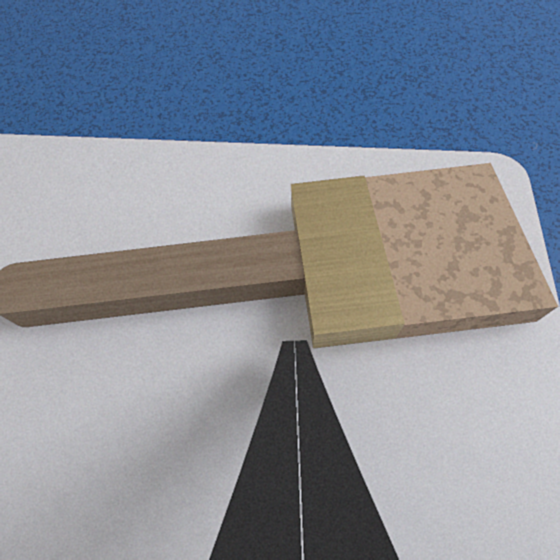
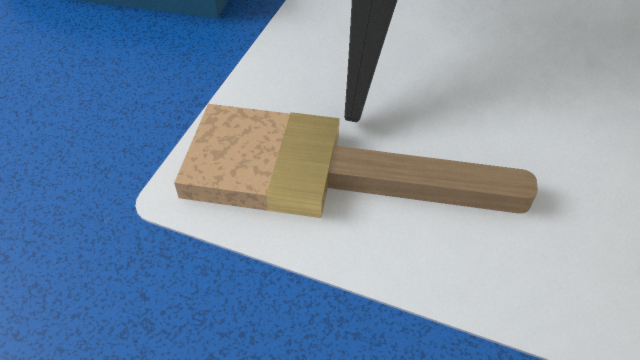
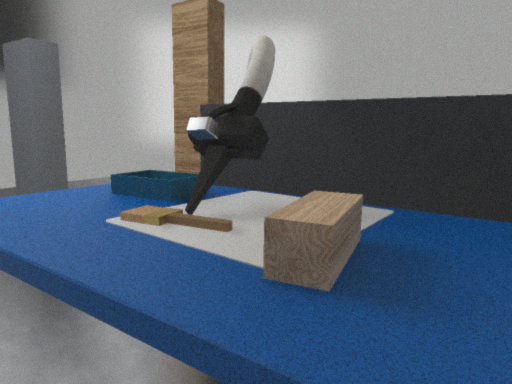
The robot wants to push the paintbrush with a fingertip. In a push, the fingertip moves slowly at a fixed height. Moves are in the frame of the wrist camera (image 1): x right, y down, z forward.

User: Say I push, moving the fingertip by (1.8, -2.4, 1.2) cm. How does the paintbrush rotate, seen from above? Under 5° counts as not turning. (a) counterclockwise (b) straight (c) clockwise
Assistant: a
